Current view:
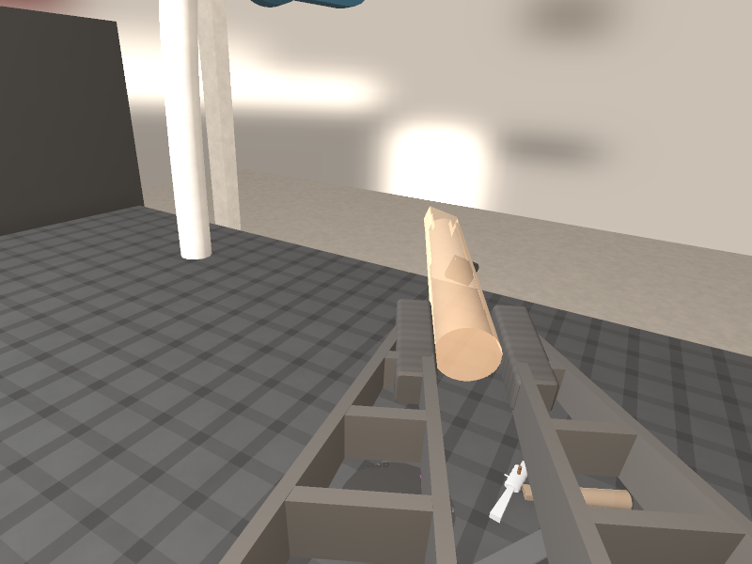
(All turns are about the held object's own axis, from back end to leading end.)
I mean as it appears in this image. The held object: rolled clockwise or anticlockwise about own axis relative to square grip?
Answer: Clockwise
